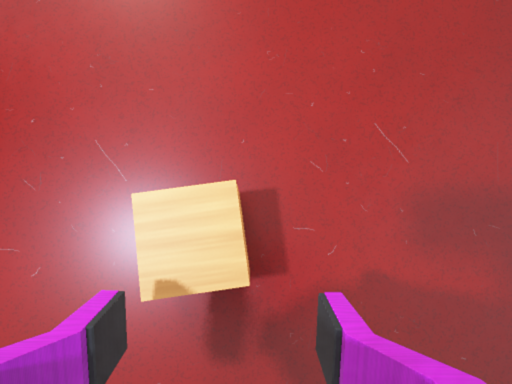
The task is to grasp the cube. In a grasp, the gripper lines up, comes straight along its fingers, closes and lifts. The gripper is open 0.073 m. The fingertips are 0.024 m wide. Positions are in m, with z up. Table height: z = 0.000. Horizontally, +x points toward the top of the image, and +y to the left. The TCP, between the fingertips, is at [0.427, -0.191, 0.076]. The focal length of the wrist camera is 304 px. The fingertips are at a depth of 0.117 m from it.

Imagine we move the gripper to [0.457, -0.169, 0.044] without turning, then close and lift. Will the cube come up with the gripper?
Yes.

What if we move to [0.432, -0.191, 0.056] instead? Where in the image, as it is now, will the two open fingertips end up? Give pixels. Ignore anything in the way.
[144, 295] and [306, 296]

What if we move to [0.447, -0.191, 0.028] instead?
[164, 254] and [296, 256]

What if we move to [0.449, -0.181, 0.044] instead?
[134, 253] and [281, 255]

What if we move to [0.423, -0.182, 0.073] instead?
[107, 327] and [293, 329]
